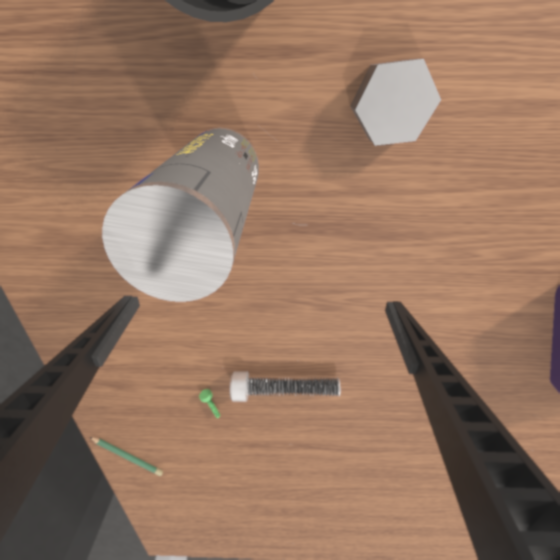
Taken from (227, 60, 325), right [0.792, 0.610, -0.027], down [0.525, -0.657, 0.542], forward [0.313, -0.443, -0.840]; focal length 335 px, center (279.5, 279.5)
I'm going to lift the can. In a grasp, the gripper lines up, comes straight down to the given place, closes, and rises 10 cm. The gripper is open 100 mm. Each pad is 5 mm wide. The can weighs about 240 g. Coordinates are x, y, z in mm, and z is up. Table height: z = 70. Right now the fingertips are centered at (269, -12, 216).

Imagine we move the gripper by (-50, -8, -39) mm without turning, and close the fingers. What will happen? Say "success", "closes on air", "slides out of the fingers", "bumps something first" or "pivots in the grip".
success

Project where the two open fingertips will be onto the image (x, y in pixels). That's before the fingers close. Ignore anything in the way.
(66, 209) and (278, 212)

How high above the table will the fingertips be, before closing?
108 mm

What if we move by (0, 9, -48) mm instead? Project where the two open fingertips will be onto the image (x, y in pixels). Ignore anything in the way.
(182, 234) and (376, 238)

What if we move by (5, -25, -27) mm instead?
(148, 304) and (343, 309)

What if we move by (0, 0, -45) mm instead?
(172, 249) and (364, 252)

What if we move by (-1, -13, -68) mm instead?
(171, 245) and (339, 248)
